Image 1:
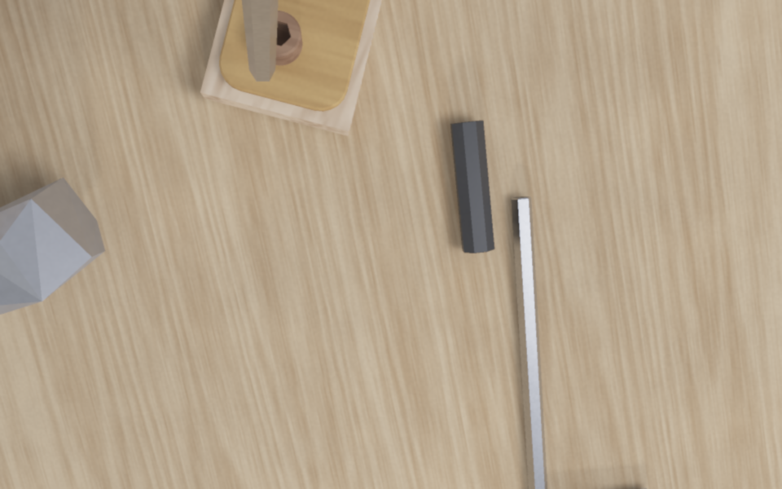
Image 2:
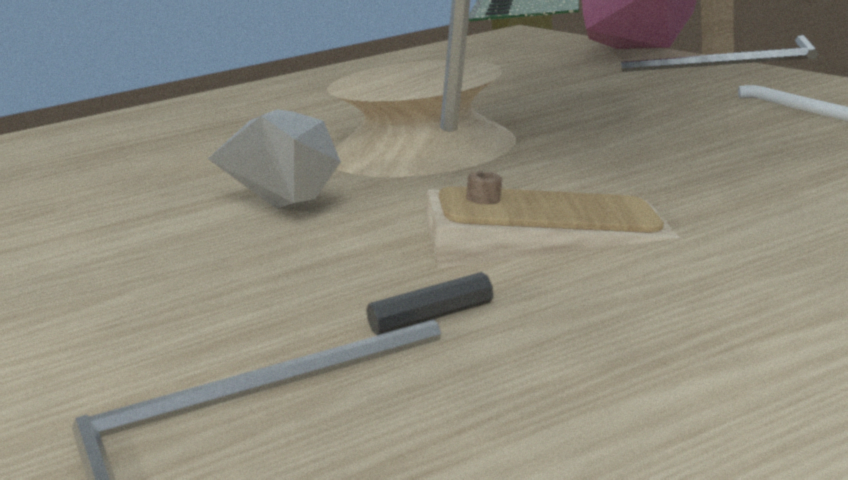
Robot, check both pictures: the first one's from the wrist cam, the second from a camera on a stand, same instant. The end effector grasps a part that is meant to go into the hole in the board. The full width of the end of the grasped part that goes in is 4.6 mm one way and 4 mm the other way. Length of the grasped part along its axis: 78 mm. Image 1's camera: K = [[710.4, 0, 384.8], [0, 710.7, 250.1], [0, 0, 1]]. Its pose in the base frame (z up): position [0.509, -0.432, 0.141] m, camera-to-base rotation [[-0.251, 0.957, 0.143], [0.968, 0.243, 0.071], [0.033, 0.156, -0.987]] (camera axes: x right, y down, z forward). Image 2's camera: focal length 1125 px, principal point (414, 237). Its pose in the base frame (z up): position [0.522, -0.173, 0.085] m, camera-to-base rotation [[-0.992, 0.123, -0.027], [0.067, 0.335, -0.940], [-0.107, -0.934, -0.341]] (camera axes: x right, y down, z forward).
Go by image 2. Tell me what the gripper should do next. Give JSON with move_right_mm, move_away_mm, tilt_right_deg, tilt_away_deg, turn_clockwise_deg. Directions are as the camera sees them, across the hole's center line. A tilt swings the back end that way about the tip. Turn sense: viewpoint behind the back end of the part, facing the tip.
{"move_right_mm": 10.5, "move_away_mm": 2.2, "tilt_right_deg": -1, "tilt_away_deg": 5, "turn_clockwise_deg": 17}
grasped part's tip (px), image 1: (262, 70)
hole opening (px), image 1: (277, 33)
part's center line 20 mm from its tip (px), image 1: (261, 37)
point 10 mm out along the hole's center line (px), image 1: (273, 15)
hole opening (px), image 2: (485, 175)
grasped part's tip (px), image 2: (448, 129)
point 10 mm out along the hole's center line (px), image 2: (489, 138)
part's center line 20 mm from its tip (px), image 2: (456, 53)
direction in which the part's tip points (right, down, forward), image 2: [-0.08, 0.91, 0.41]
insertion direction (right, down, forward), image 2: [-0.07, 0.94, 0.33]
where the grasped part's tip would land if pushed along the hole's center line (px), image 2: (444, 174)
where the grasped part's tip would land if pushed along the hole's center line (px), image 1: (268, 87)

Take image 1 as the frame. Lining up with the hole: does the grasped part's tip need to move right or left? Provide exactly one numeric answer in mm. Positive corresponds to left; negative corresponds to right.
-4.6
